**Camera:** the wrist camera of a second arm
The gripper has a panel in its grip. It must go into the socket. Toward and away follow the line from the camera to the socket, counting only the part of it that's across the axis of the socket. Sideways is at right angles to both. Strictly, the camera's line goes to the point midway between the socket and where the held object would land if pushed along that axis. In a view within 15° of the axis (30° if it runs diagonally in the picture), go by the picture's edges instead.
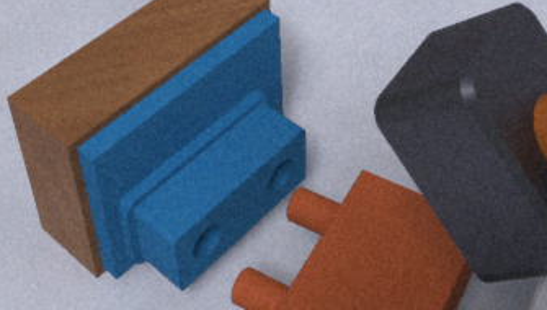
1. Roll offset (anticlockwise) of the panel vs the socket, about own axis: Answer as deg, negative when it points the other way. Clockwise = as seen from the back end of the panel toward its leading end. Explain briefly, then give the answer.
Across its leading end, its midline runs from [229, 298] to [301, 190]
Matched to the socket, that would run from [229, 299] to [301, 189]
So it's rolled about 1° clockwise
Answer: -1
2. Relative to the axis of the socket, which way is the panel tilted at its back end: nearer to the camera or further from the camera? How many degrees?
Further, 7 degrees
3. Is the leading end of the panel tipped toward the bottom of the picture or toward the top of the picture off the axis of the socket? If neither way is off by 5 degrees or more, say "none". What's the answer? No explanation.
Down
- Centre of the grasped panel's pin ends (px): [267, 241]
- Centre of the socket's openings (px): [245, 207]
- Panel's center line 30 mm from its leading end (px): [380, 295]
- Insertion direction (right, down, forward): [-0.74, -0.38, 0.55]
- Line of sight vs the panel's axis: 73 degrees
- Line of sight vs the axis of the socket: 63 degrees
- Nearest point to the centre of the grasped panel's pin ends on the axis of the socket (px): [277, 232]
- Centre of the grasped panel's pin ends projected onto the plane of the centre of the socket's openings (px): [234, 216]
